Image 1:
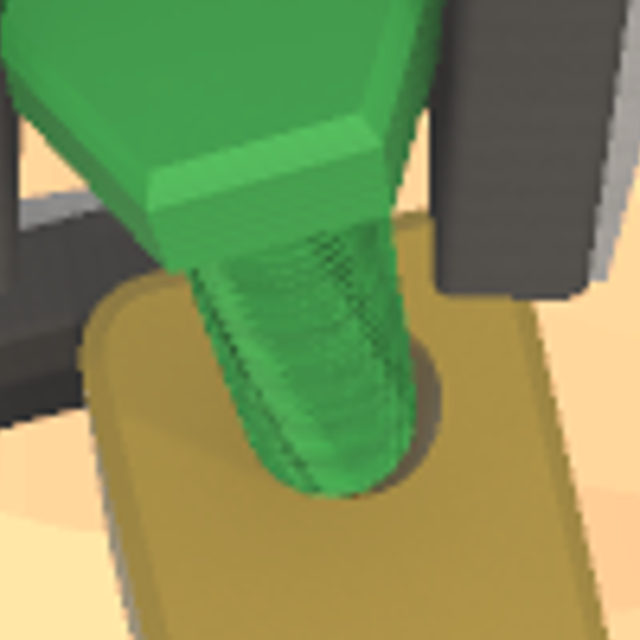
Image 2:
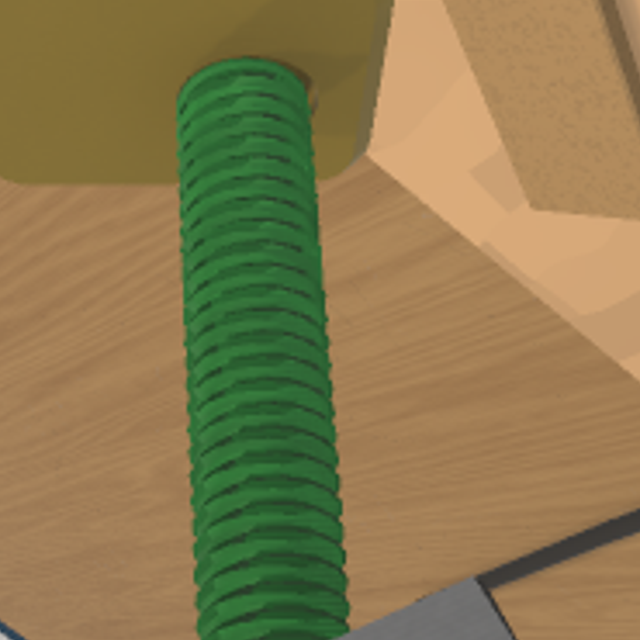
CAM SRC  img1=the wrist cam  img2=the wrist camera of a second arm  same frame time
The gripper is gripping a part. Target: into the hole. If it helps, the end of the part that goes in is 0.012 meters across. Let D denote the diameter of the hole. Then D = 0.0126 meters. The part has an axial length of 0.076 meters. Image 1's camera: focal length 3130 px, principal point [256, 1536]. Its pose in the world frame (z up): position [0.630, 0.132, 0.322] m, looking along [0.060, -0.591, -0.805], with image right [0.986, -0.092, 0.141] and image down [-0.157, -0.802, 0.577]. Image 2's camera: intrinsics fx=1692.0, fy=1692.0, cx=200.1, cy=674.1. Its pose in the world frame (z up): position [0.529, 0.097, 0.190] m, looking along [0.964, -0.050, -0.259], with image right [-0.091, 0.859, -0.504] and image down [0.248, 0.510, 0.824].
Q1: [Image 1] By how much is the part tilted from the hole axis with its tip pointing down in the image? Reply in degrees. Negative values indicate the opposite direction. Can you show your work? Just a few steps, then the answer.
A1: Tip at [330, 411]
50 mm back along its center line: [265, 159]
If it were straight, that would be at [364, 152]
The difference has a component of 5.1 px down in the image
At about 20.01 px/mm, that's 5.1 / 20.01 = 0.3 mm
Its rear end leans asin(0.3 / 50) = 0° that way
=> 0
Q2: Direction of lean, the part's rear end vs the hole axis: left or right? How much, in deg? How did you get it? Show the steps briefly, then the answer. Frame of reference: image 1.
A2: Tip at [330, 411]
50 mm back along its center line: [265, 159]
If it were straight, that would be at [364, 152]
The difference has a component of 99.1 px left
At about 19.31 px/mm, that's 99.1 / 19.31 = 5.1 mm
Its rear end leans asin(5.1 / 50) = 6° that way, so its tip points right
=> Left, 6 degrees
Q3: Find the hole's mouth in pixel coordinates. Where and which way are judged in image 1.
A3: [349, 402]
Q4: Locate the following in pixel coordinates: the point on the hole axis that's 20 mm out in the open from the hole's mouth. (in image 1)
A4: [362, 315]
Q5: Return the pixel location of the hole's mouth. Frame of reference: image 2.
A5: [247, 102]
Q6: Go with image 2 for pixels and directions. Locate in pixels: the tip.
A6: [242, 102]
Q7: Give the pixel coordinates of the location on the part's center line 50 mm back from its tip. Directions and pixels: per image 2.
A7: [273, 616]
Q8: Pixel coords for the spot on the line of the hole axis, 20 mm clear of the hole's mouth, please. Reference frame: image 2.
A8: [253, 301]
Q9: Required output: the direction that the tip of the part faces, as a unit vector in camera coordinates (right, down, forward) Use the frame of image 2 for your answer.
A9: [-0.04, -0.91, 0.40]
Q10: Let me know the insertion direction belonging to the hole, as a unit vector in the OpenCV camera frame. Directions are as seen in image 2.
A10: [-0.02, -0.95, 0.31]
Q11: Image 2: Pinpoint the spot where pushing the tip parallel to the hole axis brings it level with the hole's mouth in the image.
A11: [241, 92]
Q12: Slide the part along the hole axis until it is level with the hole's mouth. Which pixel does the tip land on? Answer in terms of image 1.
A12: [330, 416]
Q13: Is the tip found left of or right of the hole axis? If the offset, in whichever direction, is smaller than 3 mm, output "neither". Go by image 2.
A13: neither
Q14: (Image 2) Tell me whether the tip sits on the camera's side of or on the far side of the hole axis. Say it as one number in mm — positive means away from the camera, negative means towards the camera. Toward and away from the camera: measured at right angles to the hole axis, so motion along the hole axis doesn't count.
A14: -1.5
